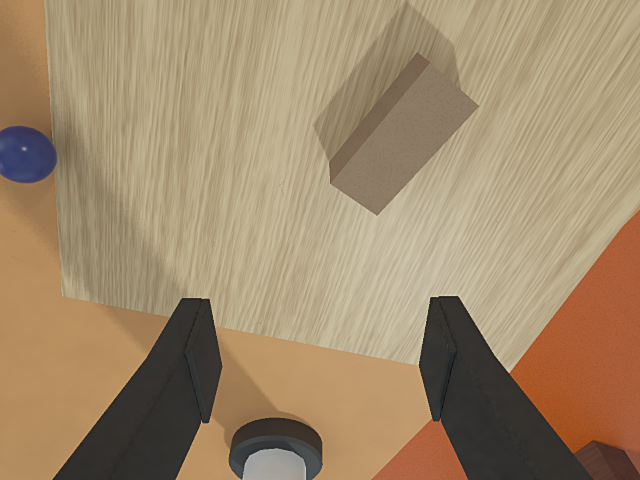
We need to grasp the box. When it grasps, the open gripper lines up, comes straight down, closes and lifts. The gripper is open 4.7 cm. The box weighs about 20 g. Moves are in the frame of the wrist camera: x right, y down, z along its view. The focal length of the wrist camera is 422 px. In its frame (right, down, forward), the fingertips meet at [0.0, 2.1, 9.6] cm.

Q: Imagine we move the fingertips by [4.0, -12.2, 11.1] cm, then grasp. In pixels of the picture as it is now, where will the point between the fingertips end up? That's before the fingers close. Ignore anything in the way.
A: [400, 34]

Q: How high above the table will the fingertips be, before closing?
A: 1.4 cm

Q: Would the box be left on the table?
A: Yes.
